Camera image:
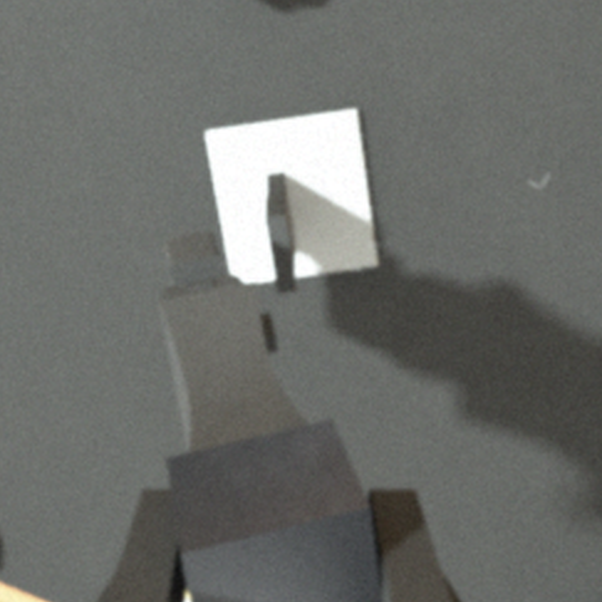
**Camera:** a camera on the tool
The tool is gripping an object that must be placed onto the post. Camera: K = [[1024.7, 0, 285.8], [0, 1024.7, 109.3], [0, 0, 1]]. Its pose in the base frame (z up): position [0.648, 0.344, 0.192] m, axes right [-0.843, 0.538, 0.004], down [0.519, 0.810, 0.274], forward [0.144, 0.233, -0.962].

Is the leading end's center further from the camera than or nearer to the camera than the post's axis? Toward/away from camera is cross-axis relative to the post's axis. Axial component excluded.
Further

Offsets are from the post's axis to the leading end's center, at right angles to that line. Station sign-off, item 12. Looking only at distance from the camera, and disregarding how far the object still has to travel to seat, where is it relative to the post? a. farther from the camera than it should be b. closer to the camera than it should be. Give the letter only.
a

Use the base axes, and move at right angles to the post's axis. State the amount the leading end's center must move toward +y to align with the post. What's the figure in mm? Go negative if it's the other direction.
+6

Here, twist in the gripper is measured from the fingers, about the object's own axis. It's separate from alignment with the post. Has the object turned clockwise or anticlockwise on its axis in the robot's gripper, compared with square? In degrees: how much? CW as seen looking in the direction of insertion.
Anticlockwise, 7.7°

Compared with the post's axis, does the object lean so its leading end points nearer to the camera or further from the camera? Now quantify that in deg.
Nearer, 0.4°

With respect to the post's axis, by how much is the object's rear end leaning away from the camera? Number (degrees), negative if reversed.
+0.4

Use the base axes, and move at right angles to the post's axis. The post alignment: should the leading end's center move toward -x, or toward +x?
-x

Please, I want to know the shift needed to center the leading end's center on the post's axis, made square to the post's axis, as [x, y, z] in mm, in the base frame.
[-12.6, 6.5, 0.0]

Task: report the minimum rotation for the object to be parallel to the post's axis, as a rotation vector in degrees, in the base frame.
[7, 9, 0]

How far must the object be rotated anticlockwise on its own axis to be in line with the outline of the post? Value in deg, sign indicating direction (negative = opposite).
+1.0

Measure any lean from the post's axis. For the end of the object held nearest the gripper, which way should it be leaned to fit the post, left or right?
left

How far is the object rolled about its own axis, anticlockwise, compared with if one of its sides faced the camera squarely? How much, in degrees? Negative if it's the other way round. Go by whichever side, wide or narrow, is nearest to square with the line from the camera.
-4.7

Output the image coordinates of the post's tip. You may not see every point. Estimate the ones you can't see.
(280, 255)

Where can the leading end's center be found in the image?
(196, 285)

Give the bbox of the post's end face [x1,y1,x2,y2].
[264, 215, 296, 294]

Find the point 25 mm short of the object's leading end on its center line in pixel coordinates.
(217, 364)

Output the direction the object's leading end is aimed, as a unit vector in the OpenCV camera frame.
[-0.20, -0.29, 0.93]

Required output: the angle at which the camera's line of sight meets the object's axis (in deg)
27.7°

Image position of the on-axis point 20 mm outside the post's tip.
(280, 307)

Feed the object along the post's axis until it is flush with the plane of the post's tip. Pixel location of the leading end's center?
(200, 261)

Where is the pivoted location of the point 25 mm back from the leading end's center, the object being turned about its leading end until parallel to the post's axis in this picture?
(182, 362)
